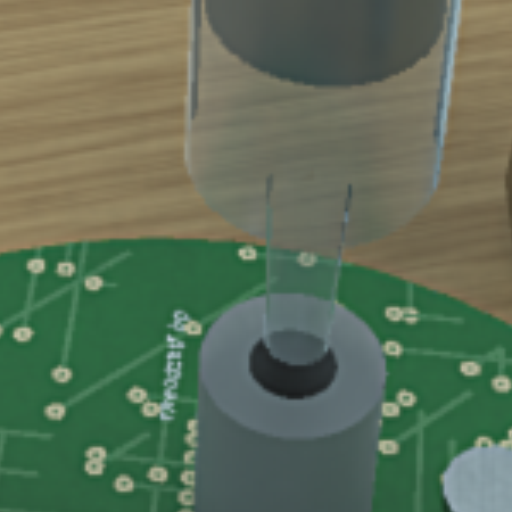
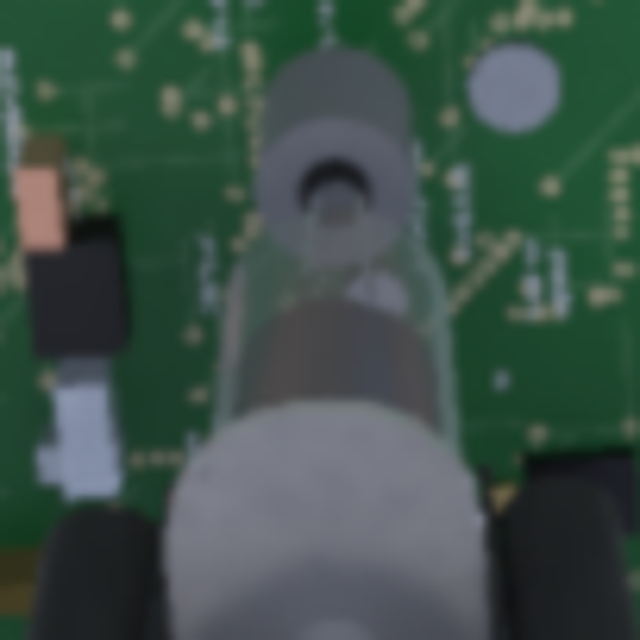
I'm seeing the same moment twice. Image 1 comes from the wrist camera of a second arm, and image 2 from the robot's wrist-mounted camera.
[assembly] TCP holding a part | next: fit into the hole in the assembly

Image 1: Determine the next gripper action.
It's lined up and straight, so slide it straight in.
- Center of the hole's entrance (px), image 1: [292, 364]
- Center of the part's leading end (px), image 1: [296, 340]
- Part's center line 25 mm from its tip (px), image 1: [318, 71]
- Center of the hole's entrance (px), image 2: [335, 193]
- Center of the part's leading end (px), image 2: [337, 208]
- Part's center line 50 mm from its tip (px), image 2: [335, 547]
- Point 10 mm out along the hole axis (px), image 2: [334, 246]
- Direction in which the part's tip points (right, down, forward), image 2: [-0.02, -0.28, 0.96]
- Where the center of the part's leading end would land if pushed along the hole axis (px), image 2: [337, 194]
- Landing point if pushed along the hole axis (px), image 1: [294, 365]
